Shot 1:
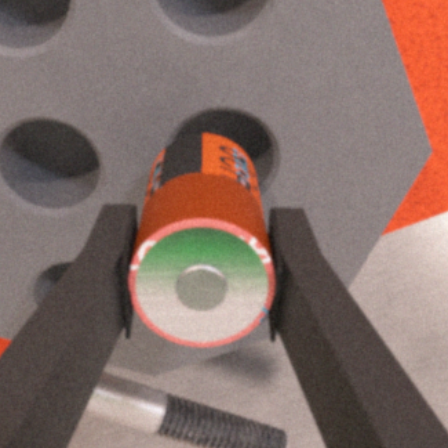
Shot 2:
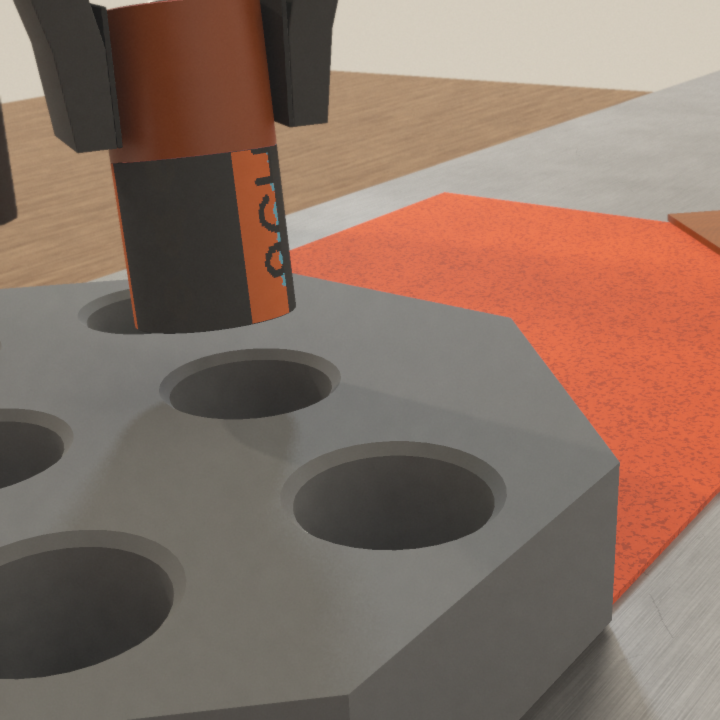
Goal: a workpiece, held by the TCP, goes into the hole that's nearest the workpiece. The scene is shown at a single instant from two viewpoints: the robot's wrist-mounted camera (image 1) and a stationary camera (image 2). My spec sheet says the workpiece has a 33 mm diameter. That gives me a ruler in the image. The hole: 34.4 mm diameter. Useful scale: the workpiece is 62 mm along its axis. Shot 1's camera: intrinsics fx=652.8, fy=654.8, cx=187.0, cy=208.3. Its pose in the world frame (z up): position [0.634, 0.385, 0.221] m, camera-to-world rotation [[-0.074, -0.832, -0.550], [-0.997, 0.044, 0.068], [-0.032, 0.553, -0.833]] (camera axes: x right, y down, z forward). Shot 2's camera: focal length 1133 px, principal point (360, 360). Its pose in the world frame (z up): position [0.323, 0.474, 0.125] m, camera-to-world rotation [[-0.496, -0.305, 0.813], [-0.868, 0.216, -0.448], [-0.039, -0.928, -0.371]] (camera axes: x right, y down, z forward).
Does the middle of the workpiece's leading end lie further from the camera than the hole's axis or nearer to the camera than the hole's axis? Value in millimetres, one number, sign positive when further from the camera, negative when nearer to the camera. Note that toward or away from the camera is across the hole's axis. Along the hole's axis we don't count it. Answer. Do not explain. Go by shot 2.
-1.5
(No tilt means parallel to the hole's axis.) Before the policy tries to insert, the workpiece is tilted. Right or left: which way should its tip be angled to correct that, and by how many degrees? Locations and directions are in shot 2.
Left, 3 degrees
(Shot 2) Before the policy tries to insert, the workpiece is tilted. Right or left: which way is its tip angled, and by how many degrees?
Right, 3 degrees
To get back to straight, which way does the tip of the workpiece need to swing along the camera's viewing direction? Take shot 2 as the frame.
Away from the camera
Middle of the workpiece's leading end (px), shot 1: (202, 184)
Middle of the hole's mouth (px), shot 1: (221, 160)
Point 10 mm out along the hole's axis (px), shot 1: (222, 176)
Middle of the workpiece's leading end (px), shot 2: (216, 316)
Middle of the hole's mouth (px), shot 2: (250, 381)
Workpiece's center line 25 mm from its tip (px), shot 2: (199, 194)
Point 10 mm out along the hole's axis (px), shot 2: (246, 337)
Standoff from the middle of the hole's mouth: 15.5 mm
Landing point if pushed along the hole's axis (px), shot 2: (222, 386)
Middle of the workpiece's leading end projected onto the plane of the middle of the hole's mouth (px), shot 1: (203, 159)
